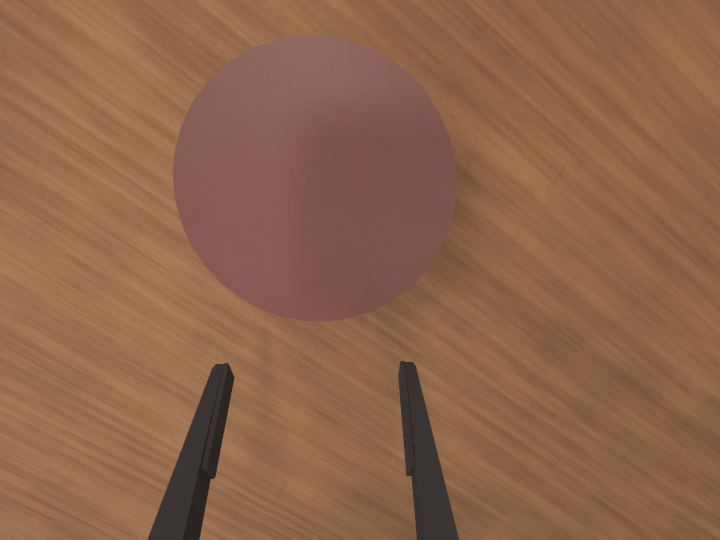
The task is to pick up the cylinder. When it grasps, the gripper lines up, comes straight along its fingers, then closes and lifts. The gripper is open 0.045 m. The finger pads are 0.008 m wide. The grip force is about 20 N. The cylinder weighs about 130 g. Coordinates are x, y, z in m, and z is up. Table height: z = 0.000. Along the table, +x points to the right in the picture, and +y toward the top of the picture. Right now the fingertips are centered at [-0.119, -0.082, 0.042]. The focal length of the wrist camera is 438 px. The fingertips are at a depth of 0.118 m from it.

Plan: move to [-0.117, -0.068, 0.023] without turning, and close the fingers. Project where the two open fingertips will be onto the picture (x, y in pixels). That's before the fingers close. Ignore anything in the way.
[253, 294] and [402, 293]

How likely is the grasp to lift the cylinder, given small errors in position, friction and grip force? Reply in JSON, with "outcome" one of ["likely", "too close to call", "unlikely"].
{"outcome": "unlikely"}
